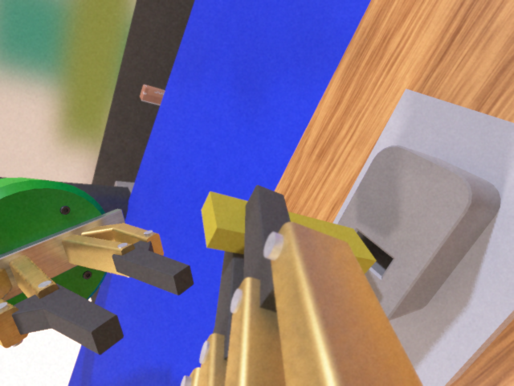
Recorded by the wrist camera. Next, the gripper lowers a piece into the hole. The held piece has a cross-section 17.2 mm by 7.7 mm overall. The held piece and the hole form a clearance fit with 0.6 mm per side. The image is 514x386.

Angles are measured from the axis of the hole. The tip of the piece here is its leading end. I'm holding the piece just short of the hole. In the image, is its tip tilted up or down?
Down

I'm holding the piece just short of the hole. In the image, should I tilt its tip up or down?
Up

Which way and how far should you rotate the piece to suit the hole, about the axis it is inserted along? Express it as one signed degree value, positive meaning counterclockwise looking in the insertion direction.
+8°

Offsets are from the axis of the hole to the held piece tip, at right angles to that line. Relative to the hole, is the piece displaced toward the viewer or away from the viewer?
Toward the viewer

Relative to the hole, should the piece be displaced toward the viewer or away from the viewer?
Away from the viewer

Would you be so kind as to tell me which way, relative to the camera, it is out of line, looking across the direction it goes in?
Toward the camera

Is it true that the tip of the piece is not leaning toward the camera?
No

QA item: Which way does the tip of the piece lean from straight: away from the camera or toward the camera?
The tip leans 10° toward the camera.

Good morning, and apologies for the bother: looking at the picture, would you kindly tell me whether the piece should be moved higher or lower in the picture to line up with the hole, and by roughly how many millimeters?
Lower, by 1 mm

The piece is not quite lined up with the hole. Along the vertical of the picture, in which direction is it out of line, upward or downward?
Upward

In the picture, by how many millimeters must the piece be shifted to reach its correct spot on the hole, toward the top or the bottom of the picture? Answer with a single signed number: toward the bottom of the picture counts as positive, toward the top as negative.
+1 mm
